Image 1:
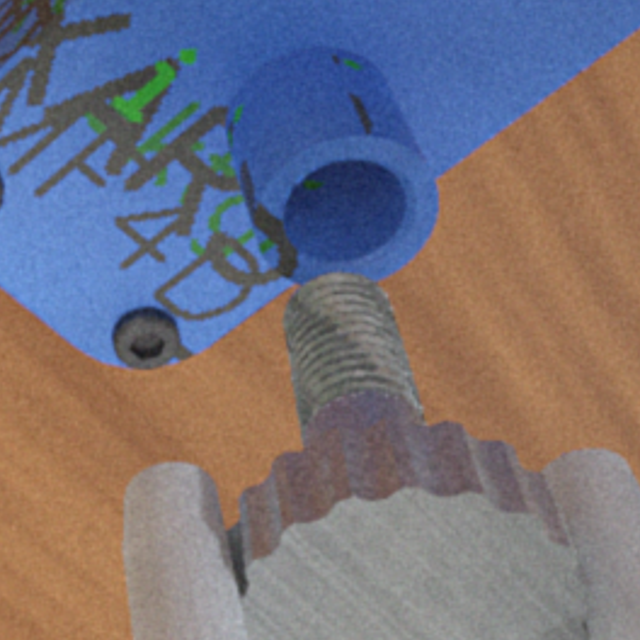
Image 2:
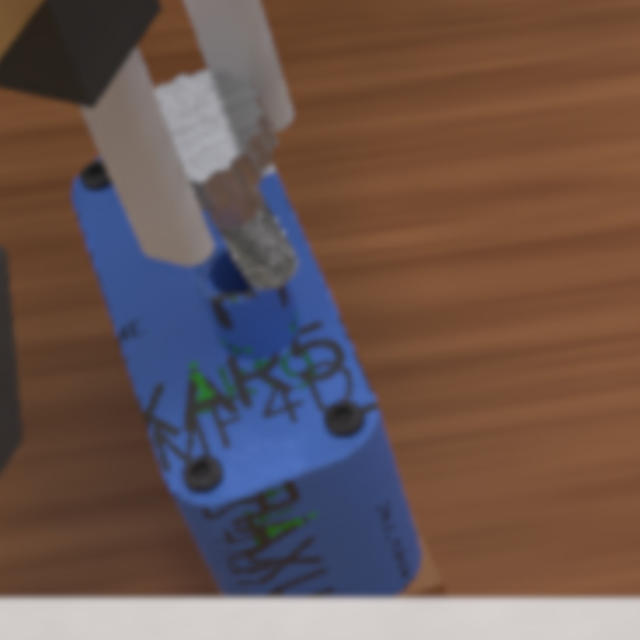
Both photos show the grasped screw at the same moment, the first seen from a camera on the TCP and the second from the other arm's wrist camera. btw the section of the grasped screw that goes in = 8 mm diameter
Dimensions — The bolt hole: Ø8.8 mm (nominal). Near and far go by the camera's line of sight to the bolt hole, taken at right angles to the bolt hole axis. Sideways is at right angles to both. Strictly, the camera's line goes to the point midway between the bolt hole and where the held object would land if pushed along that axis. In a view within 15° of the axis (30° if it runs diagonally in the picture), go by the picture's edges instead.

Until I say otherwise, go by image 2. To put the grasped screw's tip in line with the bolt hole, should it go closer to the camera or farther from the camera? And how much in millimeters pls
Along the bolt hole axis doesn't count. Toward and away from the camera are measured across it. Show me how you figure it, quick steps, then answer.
Image 2: leading end at [272, 268], bolt hole at [237, 268]
Image 1: leading end at [336, 315], bolt hole at [346, 216]
Let g be the gap along the axis, d the offset away from image 2's camera, and s the offset to the right in image 2
s ≈ 4.7 mm
In image 2 it looks -1.8 mm out along the axis: 0.67 g + 0.74 d - 0.01 s = -1.8
In image 1 it looks -3.1 mm across the axis (right is positive): 0.95 d + 0.32 s = -3.1
Solving: g = 2.7 mm, d = -4.8 mm
Answer: 4.8 mm farther
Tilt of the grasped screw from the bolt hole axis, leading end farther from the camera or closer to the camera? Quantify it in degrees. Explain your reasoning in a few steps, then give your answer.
If it were straight, the grasped screw would be seen about 42° from end-on
It's seen about 41° from end-on
Its rear end leans 42 - 41 = 1° closer to the camera, so its leading end points farther from the camera
Answer: 1° farther
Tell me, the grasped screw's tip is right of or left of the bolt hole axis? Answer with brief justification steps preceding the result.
Leading end at [272, 268], bolt hole at [237, 268]
Gap along the axis ≈ 2.8 mm
Pushed straight in, it lands at [276, 280]
Its miss has a component of 32.8 px right
Scale that way ≈ 6.92 px/mm
Offset = 32.8 / 6.92 = 4.7 mm
Answer: right
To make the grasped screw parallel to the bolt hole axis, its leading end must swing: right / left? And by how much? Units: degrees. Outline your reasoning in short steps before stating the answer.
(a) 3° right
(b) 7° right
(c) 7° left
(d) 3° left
Leading end at [272, 268]
30 mm back along its center line: [195, 134]
If it were straight, that would be at [220, 122]
The difference has a component of 28.4 px left
At about 7.77 px/mm, that's 28.4 / 7.77 = 3.7 mm
Its rear end leans asin(3.7 / 30) = 7° that way, so its leading end points right
Answer: c
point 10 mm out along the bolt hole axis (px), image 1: [378, 299]
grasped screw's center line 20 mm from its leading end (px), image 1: [377, 491]
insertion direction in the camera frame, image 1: [0.01, -0.59, 0.81]
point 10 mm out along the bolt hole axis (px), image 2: [220, 223]
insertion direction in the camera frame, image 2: [0.14, 0.58, 0.80]
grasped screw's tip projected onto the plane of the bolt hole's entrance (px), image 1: [329, 293]
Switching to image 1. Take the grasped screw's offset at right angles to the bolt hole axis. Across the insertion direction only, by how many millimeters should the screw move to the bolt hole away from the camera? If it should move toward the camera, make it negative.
-6.1 mm
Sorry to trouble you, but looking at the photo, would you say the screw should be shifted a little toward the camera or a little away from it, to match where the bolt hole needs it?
toward
